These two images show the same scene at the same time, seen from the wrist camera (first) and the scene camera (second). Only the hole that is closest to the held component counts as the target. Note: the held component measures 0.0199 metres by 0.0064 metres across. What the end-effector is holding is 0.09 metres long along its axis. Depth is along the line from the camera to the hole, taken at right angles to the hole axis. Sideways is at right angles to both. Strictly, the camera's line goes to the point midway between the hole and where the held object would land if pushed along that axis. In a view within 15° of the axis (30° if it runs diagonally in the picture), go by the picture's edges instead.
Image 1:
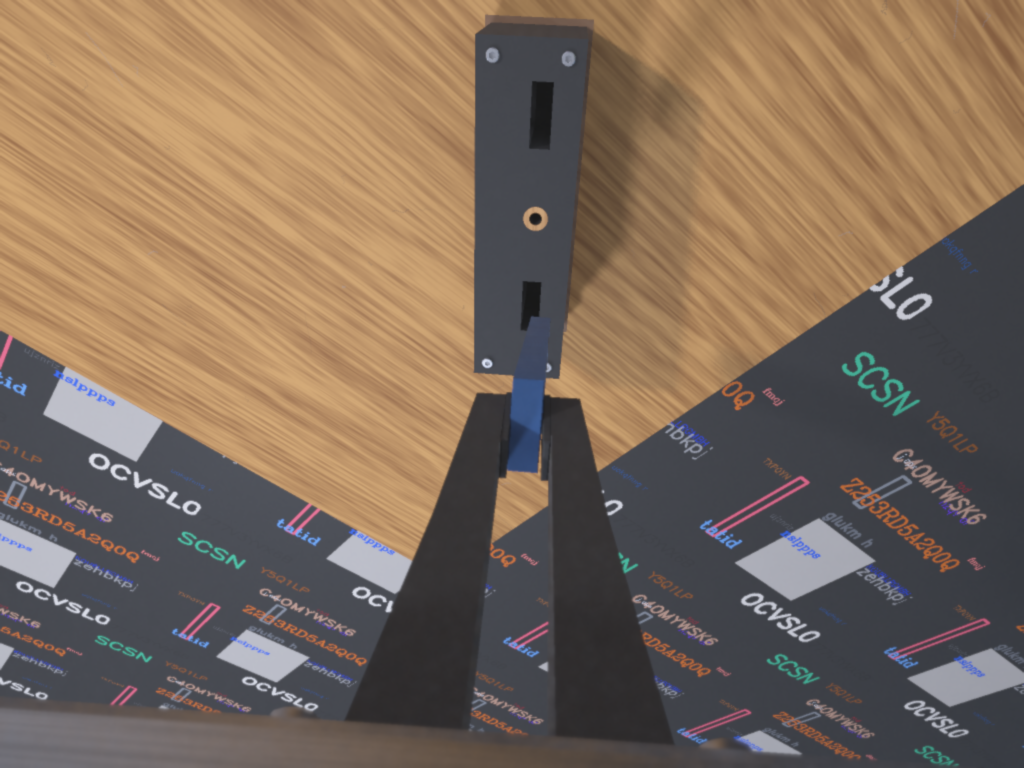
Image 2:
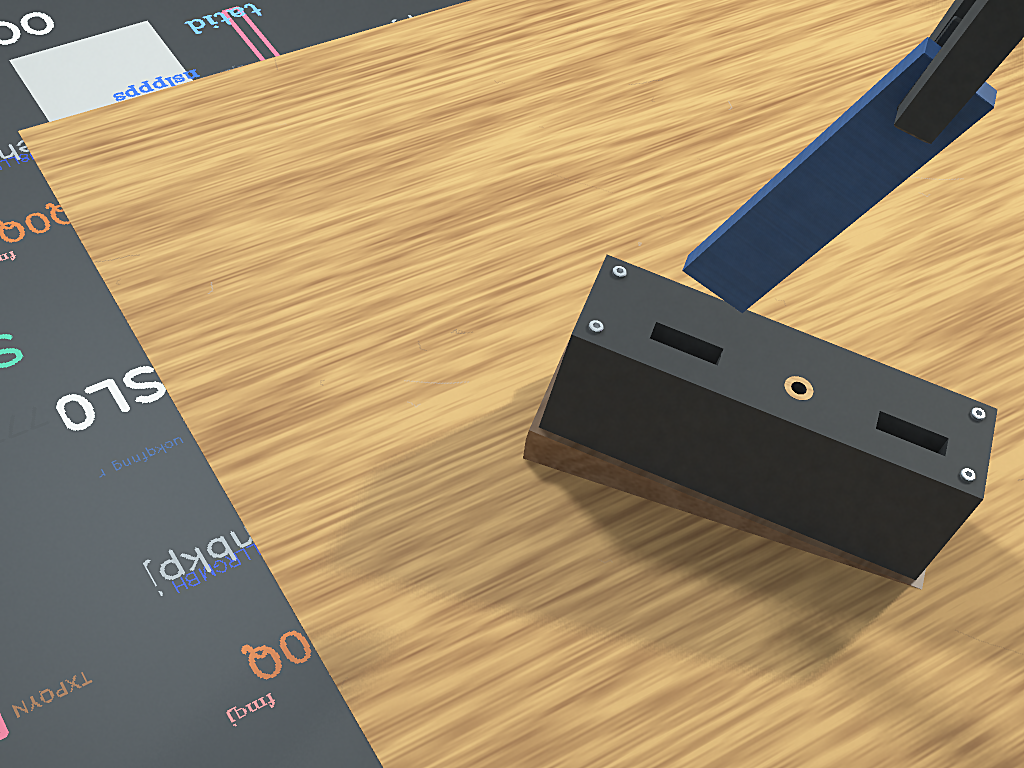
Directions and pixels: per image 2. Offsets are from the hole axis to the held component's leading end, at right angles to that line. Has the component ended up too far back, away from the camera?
No
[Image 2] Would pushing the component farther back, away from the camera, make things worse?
No
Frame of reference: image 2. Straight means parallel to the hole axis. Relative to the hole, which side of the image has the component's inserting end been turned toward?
Left
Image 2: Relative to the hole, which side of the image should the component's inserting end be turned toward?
Right
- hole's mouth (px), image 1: (530, 306)
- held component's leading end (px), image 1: (538, 346)
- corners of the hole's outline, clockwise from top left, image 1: (522, 280), (541, 282), (538, 331), (520, 330)
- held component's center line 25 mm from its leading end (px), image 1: (536, 361)
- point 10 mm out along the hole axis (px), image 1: (529, 318)
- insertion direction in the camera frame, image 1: [0.08, -0.53, 0.84]
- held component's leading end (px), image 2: (714, 284)
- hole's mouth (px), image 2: (686, 343)
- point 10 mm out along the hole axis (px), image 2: (697, 320)
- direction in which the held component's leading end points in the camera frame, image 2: [-0.48, 0.45, 0.76]
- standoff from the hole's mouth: 29.8 mm
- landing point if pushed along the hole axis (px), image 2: (682, 354)
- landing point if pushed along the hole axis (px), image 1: (542, 307)
